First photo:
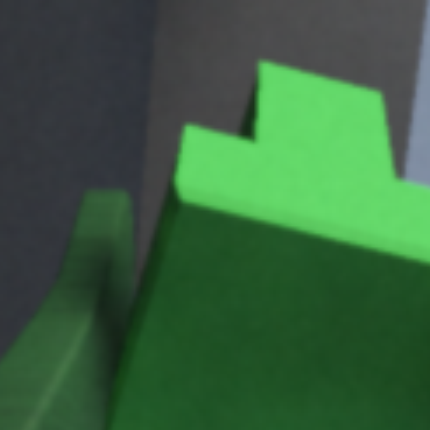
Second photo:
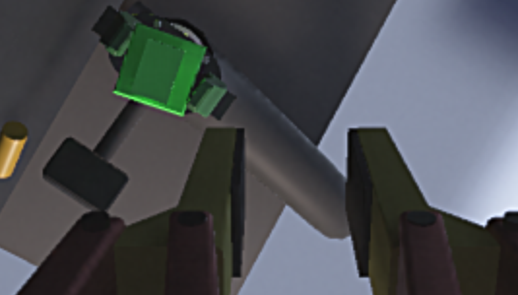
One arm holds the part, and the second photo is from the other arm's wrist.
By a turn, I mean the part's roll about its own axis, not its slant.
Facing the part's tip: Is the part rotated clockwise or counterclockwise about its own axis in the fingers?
Counterclockwise
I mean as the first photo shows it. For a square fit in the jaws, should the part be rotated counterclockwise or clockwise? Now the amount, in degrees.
17° counterclockwise
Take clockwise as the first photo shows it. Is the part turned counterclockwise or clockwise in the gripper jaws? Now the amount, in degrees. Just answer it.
17° clockwise
